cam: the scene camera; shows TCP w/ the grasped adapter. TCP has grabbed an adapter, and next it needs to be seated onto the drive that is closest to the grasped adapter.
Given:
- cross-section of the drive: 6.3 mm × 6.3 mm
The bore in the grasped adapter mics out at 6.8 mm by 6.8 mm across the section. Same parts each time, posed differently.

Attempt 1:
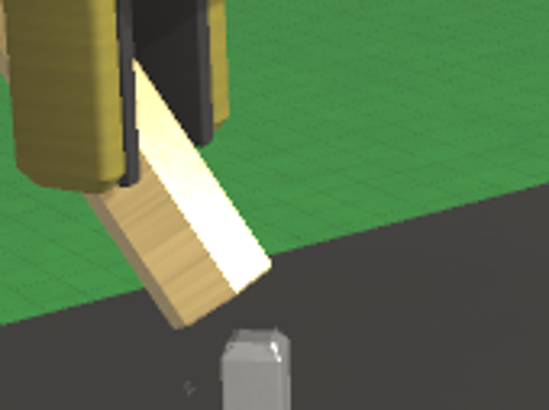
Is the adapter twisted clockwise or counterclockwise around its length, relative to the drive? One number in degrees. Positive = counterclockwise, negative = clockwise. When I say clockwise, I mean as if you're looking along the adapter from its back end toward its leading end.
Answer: 0
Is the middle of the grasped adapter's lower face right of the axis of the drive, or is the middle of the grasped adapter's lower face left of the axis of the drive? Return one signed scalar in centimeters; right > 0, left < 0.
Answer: -0.31
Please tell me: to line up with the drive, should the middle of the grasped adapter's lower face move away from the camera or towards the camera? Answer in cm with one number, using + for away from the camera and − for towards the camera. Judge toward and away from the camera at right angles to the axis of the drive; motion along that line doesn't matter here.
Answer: -0.22
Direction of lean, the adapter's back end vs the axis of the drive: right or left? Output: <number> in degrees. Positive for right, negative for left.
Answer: -31

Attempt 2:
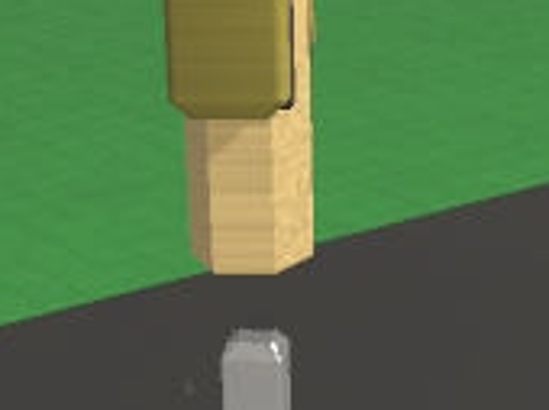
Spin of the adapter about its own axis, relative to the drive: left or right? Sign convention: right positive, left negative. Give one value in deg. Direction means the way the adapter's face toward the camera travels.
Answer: 0
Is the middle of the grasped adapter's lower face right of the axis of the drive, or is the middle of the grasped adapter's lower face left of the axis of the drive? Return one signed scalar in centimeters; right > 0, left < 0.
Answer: 0.00
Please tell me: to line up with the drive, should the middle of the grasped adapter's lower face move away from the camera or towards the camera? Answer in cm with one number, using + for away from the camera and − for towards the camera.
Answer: 0.00
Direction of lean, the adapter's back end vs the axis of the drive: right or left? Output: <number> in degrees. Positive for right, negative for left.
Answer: 0

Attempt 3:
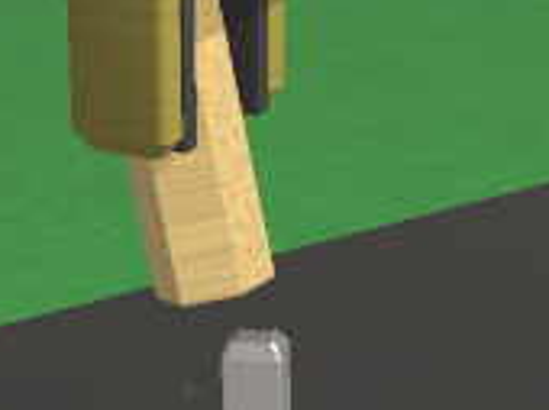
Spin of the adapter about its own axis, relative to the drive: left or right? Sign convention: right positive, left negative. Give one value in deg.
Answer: +5
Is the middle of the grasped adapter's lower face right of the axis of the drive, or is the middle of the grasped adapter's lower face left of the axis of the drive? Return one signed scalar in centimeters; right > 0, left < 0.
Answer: -0.39
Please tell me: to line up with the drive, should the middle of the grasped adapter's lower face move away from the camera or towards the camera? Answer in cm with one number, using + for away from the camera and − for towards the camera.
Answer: -0.53
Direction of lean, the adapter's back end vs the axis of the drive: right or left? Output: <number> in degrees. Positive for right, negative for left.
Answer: -9

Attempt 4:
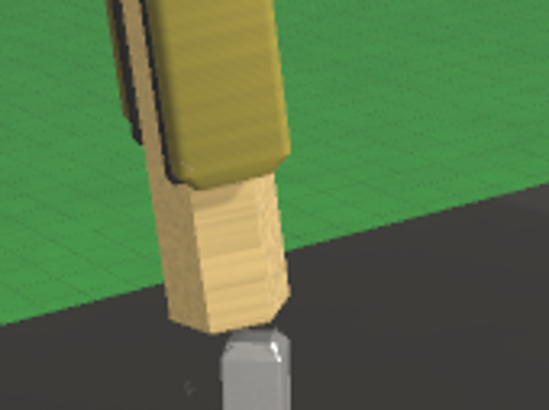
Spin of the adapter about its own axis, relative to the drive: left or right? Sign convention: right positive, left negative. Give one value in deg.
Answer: +20
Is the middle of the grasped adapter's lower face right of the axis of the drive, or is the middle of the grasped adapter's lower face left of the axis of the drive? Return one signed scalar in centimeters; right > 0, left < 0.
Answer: -0.24
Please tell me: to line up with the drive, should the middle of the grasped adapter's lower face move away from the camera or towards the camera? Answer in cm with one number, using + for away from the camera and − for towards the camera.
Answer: -0.17
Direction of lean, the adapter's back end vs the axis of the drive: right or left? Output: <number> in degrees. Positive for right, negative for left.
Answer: -5

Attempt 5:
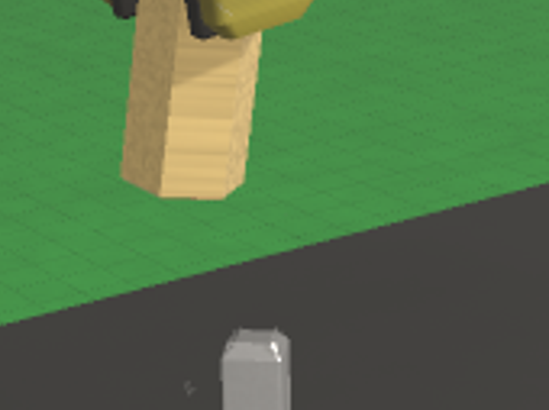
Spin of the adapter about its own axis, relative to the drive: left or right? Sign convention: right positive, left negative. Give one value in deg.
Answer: +19
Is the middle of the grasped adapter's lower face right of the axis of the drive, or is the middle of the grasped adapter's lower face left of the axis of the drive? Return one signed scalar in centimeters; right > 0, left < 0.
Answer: -0.68
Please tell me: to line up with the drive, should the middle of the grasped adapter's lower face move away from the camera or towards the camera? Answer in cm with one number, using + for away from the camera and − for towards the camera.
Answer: -0.09
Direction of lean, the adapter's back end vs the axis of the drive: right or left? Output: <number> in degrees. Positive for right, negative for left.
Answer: +9

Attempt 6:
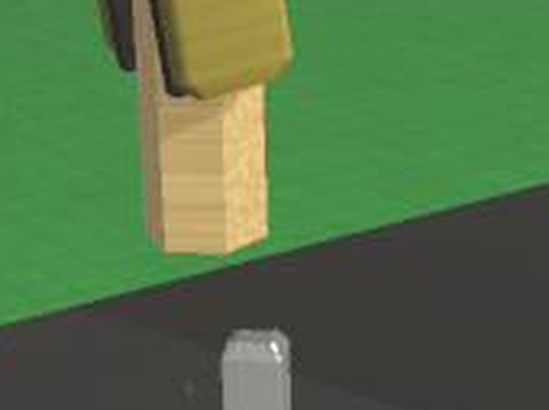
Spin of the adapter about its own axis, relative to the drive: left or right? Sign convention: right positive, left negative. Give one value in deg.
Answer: -1
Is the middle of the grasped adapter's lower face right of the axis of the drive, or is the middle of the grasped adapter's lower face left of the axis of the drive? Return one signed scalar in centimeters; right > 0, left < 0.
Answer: -0.46
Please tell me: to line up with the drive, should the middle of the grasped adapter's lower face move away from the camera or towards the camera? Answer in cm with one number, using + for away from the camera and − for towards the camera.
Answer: -0.08
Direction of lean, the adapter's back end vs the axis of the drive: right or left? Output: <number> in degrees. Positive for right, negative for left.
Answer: 0

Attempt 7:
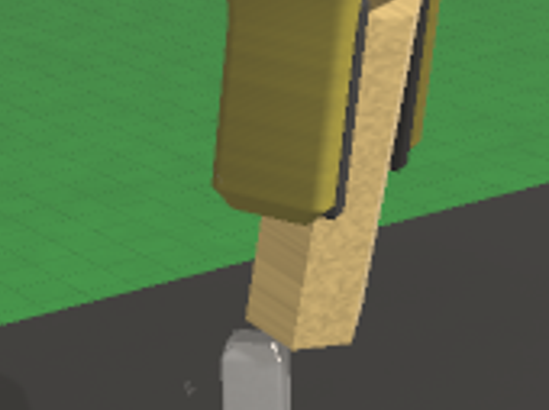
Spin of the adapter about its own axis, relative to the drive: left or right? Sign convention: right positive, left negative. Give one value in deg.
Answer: -33
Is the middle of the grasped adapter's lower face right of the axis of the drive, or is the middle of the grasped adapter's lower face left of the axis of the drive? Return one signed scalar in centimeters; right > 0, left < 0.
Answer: +0.51
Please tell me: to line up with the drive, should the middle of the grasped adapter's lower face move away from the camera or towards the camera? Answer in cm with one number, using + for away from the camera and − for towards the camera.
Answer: +0.03
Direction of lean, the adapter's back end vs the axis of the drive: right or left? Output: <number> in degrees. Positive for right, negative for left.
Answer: +9

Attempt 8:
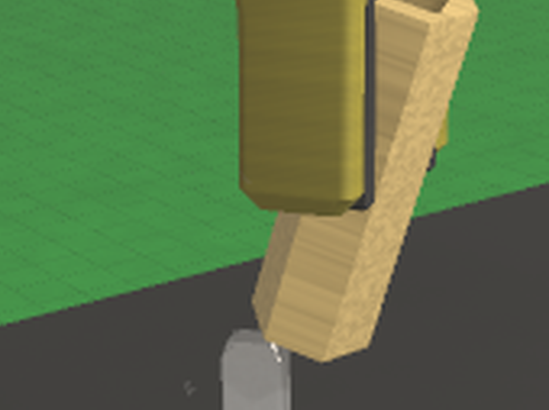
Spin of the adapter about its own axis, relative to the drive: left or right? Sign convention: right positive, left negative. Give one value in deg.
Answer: -9
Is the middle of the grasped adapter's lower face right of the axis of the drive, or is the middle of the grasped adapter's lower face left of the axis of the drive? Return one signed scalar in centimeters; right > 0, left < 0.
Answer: +0.56
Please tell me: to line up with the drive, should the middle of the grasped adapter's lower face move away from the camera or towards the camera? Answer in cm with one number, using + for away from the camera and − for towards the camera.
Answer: +0.34
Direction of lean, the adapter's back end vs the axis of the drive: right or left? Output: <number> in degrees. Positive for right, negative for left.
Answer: +15
